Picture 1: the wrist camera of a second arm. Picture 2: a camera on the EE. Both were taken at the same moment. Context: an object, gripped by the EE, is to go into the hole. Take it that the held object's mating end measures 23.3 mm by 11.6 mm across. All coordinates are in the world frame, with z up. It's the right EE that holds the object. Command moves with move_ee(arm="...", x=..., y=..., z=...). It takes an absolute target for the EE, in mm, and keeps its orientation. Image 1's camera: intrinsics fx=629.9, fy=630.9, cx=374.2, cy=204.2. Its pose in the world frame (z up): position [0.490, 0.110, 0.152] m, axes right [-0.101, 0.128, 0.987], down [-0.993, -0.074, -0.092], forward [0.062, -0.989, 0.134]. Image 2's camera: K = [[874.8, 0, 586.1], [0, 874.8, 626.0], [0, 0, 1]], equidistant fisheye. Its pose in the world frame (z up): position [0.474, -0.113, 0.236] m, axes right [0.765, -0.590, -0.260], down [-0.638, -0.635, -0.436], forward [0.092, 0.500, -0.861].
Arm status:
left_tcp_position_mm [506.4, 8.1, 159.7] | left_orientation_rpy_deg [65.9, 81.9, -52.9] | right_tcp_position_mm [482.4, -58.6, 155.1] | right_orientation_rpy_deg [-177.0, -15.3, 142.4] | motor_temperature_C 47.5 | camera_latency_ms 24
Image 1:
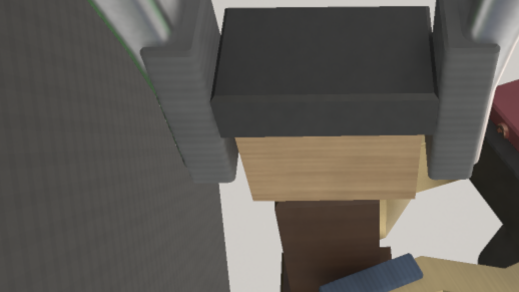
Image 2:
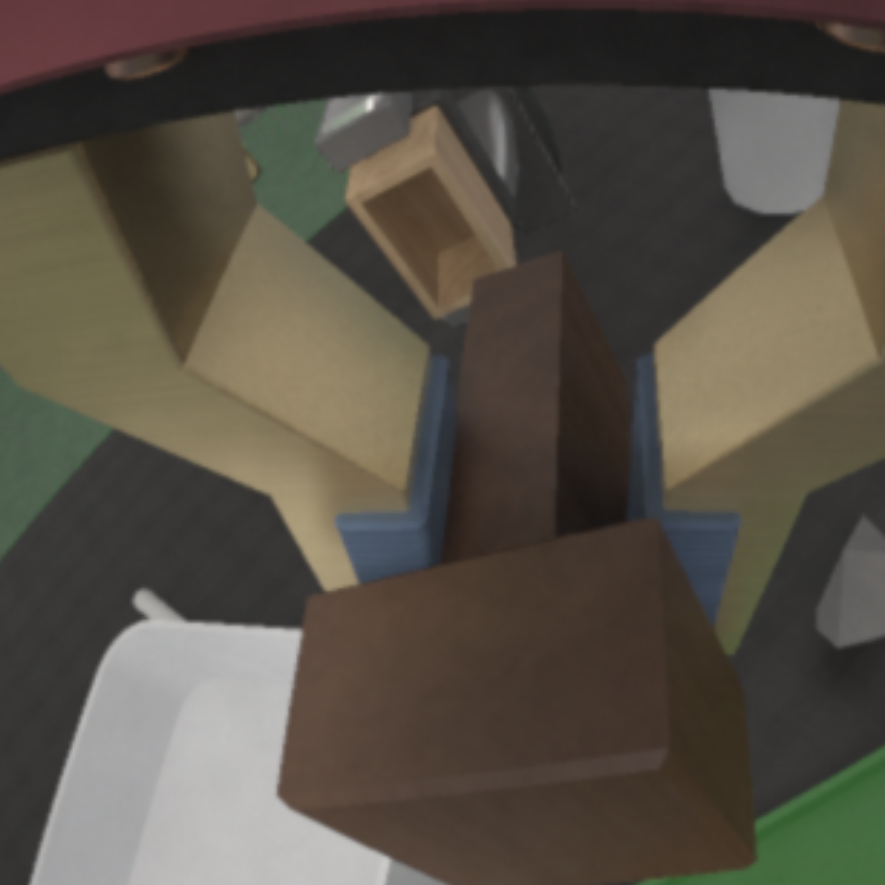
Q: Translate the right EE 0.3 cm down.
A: move_ee(arm="right", x=482.4, y=-58.6, z=152.1)
